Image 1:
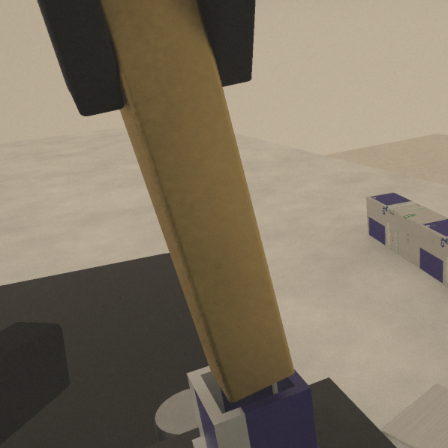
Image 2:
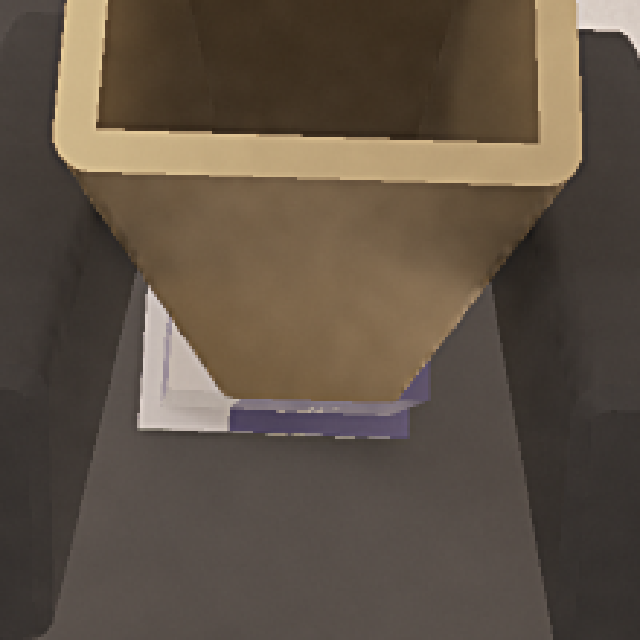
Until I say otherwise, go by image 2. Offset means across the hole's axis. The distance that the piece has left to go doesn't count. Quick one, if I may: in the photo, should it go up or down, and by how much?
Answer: Up, 4 mm
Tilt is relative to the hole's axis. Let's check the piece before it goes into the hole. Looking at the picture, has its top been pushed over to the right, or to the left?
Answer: Left
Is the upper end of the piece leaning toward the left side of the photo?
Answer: Yes
